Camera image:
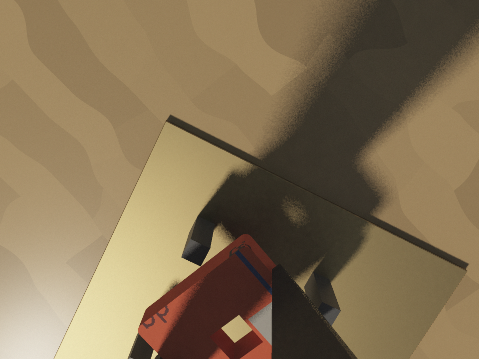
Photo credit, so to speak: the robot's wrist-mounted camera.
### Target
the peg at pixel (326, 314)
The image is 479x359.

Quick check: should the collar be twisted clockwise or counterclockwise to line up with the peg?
counterclockwise
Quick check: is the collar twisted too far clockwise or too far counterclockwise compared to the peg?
clockwise
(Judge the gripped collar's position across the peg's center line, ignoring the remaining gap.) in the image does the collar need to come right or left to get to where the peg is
right
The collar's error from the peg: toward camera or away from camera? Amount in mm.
Toward camera, 5.7 mm.
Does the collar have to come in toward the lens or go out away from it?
out
